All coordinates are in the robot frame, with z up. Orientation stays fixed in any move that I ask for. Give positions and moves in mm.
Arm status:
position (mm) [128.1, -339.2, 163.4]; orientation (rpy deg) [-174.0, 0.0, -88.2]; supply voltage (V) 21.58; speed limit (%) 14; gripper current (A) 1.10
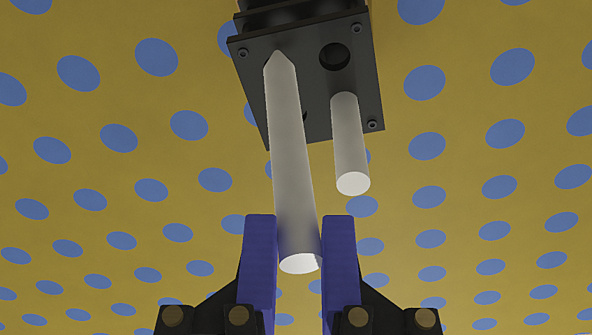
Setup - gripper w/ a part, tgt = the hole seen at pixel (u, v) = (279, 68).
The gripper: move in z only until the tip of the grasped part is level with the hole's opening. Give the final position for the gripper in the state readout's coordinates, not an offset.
[128.1, -339.2, 160.1]
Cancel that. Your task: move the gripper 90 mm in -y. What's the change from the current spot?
[0.0, -90.0, 0.0]
